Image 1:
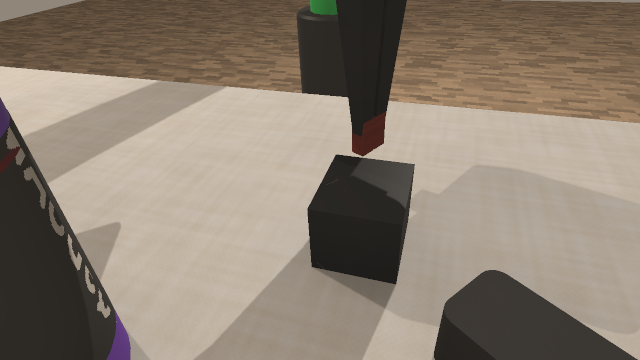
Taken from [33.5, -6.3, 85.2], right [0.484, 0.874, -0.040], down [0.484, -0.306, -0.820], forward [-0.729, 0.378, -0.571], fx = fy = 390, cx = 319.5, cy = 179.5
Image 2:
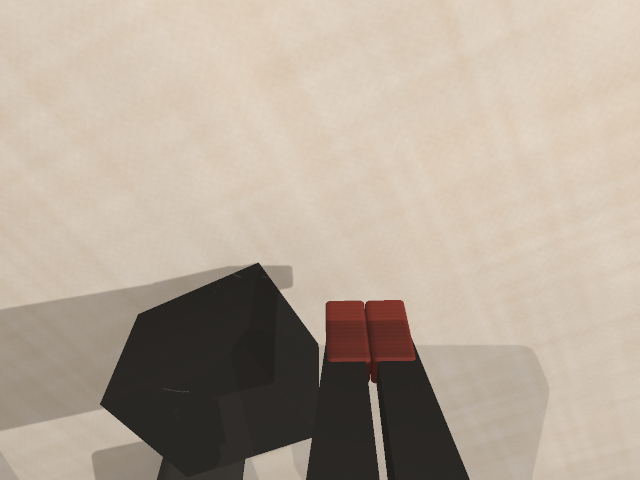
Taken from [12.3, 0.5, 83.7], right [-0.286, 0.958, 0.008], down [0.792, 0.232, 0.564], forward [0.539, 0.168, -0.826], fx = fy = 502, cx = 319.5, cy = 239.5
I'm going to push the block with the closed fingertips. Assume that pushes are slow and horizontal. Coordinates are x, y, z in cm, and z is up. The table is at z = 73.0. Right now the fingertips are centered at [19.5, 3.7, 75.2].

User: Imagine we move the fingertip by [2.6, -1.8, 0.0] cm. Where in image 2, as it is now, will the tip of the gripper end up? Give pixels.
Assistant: [260, 371]

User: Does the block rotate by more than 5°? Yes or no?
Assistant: No
